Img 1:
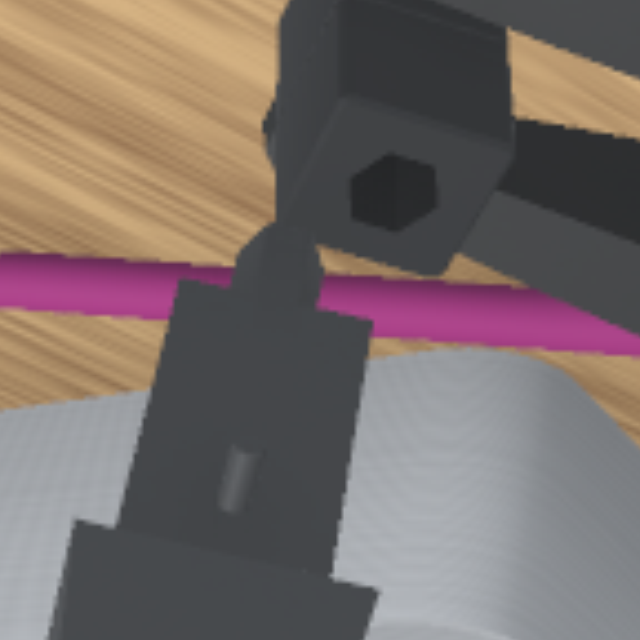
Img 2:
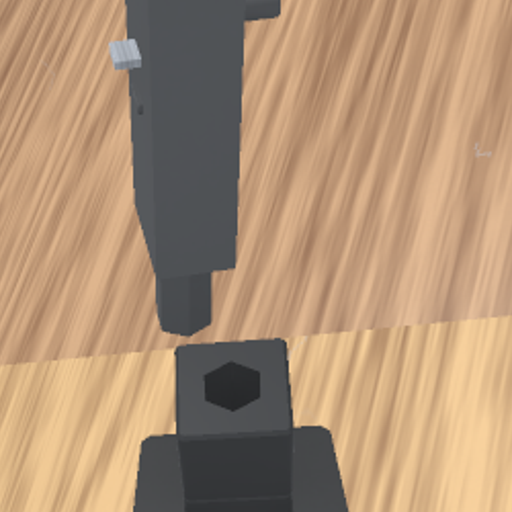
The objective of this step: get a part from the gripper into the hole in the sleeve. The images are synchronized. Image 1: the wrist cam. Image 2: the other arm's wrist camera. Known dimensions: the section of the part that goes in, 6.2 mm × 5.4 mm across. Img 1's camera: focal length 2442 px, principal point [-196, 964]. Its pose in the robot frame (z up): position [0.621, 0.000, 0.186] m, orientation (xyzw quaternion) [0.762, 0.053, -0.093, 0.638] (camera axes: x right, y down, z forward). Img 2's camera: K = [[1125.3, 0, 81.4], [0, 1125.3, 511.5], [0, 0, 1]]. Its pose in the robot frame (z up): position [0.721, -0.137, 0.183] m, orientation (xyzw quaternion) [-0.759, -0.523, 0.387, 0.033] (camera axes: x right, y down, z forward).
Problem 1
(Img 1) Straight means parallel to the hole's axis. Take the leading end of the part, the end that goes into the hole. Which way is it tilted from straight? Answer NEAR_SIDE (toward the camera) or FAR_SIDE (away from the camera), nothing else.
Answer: FAR_SIDE

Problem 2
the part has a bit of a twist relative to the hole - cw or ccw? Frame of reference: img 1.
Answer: ccw

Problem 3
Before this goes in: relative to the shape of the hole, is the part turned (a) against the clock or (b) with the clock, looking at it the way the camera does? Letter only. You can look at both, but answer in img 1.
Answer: a

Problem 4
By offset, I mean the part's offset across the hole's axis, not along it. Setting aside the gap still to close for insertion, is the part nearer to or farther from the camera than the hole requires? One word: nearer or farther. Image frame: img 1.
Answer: farther

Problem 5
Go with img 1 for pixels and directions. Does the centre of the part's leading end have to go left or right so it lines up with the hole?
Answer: Right

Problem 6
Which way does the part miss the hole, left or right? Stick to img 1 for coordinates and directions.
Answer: left

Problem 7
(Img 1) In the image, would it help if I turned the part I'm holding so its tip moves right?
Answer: No

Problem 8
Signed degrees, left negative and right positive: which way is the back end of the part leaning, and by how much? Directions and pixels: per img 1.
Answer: -6°
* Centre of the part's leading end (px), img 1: [281, 258]
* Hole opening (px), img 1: [393, 193]
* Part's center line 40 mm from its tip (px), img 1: [203, 624]
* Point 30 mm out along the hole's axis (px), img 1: [401, 493]
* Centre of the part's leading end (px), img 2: [183, 319]
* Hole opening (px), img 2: [232, 386]
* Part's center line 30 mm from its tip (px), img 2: [181, 50]
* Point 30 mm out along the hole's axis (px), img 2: [221, 163]
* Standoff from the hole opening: 4 mm
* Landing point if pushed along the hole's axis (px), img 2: [186, 344]
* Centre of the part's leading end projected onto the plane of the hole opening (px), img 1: [282, 221]

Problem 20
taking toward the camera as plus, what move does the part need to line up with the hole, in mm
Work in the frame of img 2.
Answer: +6 mm
